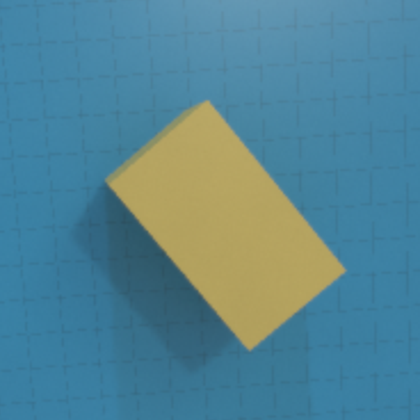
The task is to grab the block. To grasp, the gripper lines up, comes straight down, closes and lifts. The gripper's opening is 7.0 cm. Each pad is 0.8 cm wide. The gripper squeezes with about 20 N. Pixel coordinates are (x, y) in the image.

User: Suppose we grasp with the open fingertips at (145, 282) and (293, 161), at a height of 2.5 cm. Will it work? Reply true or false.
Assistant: true
